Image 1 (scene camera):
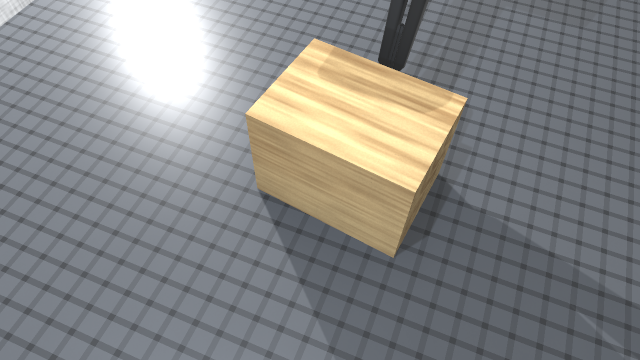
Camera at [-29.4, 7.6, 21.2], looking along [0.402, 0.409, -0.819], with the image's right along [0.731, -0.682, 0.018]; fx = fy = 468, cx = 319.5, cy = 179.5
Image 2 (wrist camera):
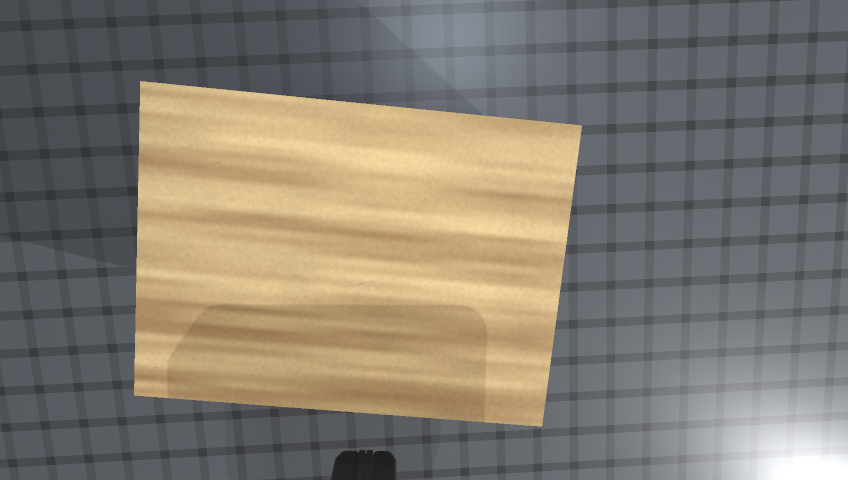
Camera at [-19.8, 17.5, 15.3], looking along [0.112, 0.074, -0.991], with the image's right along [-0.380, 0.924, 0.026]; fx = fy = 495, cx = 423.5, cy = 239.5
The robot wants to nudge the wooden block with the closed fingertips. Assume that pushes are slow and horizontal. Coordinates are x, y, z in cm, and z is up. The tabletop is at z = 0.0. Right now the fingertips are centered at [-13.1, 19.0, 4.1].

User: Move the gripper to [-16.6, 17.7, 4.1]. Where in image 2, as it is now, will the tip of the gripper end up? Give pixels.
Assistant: [366, 309]

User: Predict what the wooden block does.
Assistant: It slides along with almost no turn.
